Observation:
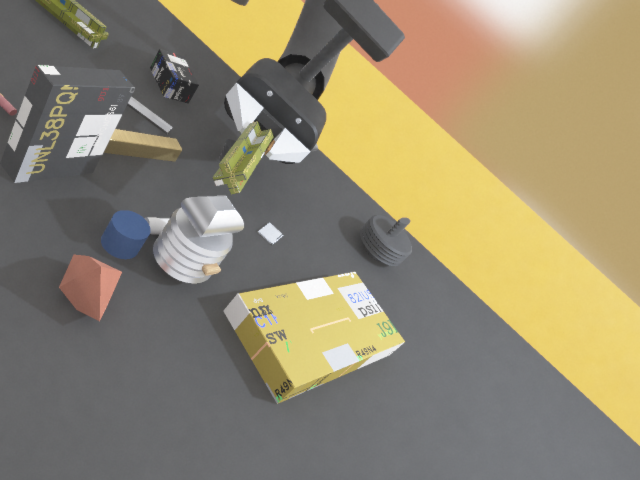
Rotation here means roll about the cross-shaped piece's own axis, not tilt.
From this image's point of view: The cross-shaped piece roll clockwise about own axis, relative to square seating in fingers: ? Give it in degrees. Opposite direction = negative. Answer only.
+31
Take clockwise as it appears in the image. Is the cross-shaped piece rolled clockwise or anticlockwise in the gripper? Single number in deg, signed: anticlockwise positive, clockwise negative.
-31
